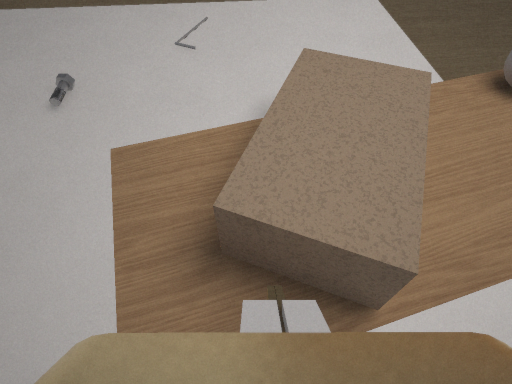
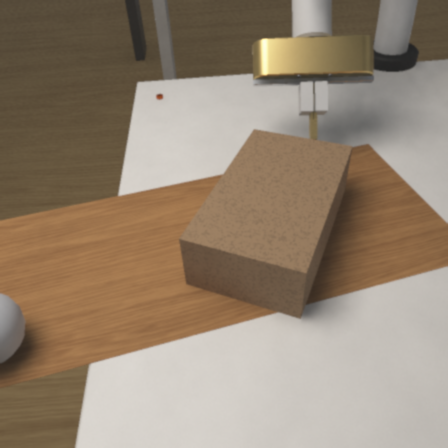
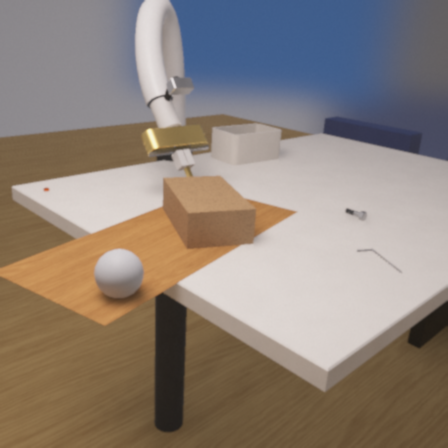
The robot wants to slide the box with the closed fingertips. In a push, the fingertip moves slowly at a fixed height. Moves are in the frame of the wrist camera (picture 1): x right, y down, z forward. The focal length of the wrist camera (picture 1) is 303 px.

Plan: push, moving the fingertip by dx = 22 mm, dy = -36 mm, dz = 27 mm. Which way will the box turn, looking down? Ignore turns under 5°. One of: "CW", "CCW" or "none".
none
